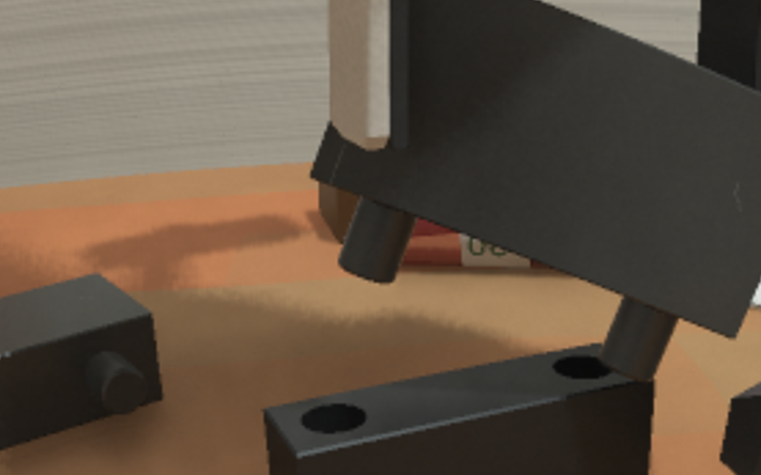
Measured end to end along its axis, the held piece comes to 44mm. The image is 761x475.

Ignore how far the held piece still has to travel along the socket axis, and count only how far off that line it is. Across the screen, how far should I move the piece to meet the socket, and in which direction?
4.5 mm to the left
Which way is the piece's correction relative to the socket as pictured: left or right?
Left
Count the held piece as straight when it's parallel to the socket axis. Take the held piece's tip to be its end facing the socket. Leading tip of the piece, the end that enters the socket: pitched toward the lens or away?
Toward the lens
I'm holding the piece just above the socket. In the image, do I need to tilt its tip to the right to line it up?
Yes
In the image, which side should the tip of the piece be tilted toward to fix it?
Right
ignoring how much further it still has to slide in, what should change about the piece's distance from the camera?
make it closer
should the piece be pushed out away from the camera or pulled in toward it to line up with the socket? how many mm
pulled in toward the camera, 2.2 mm
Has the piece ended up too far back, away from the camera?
Yes
